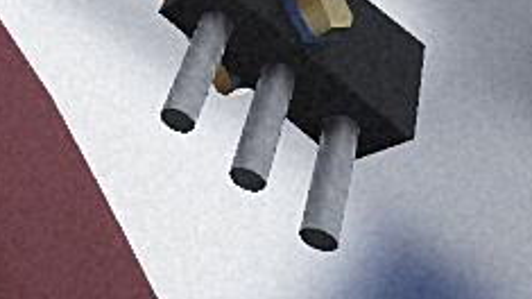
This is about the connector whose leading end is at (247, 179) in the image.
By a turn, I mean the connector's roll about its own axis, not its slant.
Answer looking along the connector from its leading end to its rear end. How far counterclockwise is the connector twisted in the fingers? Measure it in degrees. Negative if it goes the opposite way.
-5

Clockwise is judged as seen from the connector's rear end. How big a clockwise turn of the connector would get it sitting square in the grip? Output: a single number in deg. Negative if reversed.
5

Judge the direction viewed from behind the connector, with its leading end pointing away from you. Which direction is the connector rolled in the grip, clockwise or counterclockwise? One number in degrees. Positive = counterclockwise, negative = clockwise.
5
